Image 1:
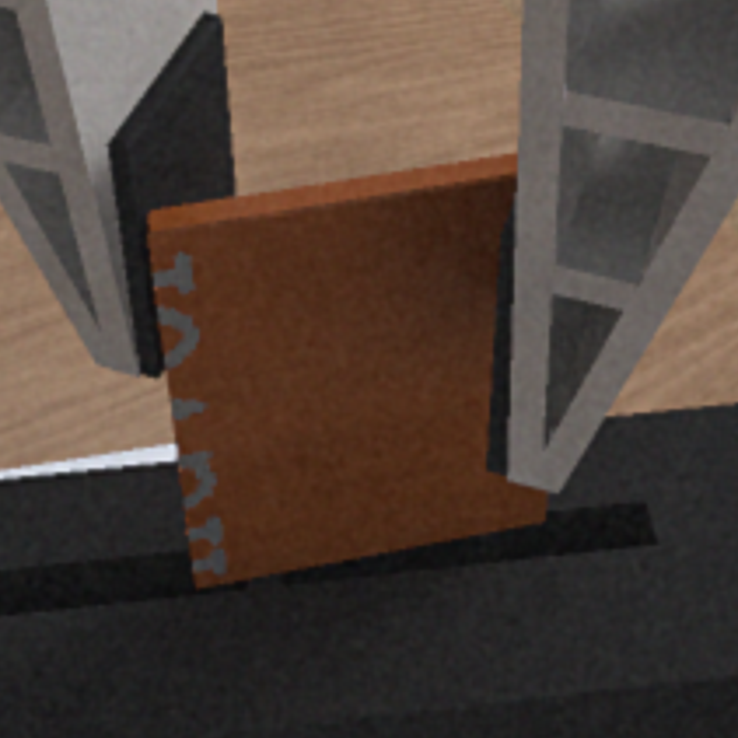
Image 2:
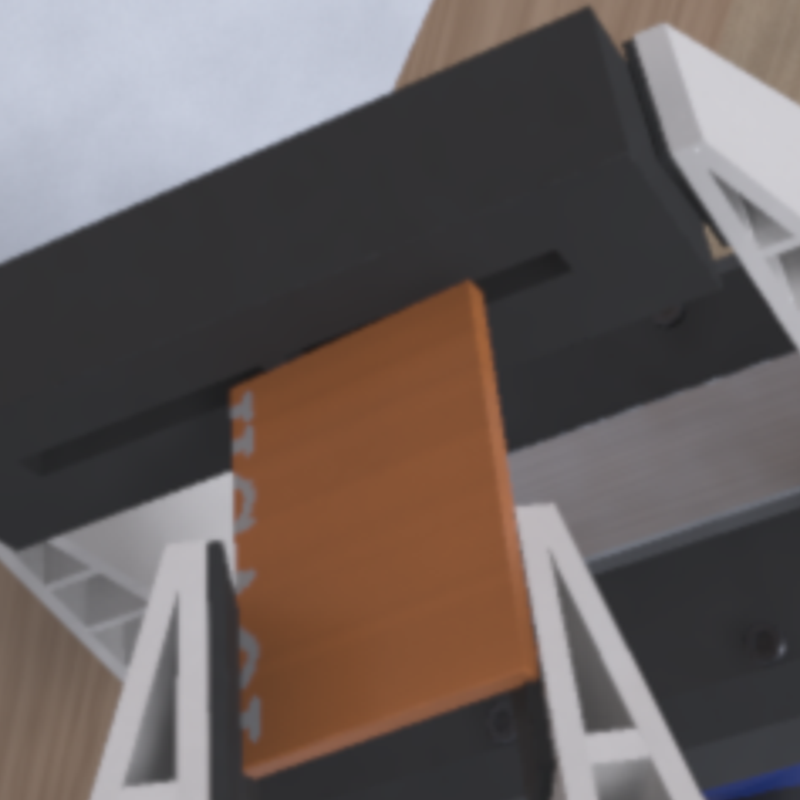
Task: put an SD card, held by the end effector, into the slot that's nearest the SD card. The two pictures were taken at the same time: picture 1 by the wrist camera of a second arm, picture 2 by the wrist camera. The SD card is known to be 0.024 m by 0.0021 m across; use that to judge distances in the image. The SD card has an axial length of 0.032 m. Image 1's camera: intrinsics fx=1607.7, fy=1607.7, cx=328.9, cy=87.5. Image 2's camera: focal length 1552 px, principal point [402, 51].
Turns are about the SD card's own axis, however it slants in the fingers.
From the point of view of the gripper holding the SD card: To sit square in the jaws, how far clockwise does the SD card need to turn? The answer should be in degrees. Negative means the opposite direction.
+32

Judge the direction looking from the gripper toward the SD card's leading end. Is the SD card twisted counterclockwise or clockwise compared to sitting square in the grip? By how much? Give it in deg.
32° counterclockwise

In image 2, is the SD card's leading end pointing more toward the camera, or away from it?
Away

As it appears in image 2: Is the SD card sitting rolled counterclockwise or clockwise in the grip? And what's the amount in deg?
32° counterclockwise
